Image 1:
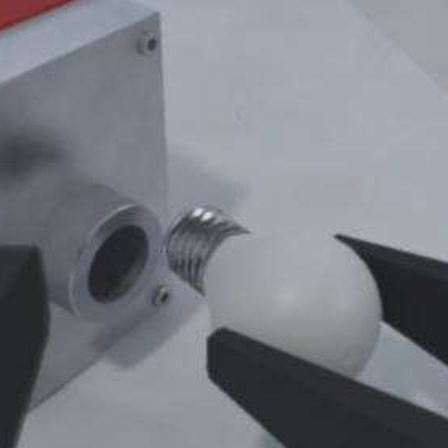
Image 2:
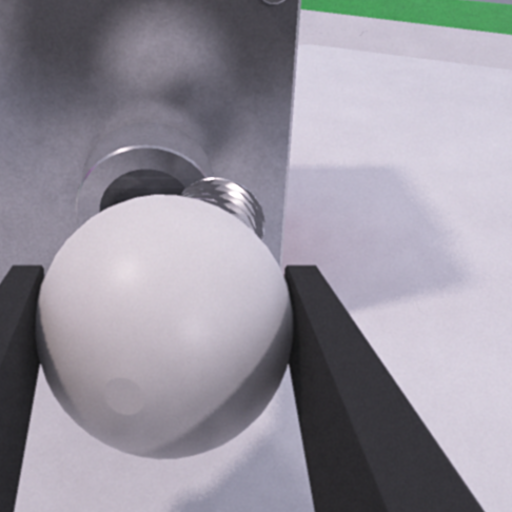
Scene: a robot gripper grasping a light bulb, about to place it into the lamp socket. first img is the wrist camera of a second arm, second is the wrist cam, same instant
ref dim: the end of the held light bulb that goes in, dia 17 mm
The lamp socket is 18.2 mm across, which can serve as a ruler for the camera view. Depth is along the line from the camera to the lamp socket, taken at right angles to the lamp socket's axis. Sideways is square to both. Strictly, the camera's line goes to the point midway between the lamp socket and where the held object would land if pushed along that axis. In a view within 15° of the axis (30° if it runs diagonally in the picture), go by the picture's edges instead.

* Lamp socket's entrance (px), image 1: [119, 264]
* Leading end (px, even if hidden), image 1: [193, 239]
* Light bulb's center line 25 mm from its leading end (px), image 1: [259, 288]
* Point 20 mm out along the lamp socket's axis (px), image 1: [188, 301]
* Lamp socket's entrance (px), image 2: [146, 212]
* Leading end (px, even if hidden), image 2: [219, 219]
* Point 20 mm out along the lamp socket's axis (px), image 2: [143, 267]
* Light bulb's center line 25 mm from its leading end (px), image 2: [186, 281]
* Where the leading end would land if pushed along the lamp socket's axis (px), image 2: [216, 196]
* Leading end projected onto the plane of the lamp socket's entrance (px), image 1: [161, 223]
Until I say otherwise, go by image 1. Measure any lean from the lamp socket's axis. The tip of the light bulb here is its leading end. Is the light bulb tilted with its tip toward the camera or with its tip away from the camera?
It's tilted 15° with its tip away from the camera.
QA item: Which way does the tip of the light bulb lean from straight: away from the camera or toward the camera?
The tip leans 15° away from the camera.
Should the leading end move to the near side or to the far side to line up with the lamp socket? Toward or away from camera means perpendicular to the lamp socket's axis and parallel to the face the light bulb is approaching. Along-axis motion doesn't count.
Near side
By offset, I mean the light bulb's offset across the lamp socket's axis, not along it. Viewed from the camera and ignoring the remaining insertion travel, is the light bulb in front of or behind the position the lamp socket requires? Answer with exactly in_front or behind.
behind
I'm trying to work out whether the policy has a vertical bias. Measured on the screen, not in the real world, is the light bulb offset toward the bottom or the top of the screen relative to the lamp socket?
Top
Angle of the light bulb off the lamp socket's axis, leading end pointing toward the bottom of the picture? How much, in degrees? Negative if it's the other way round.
-7
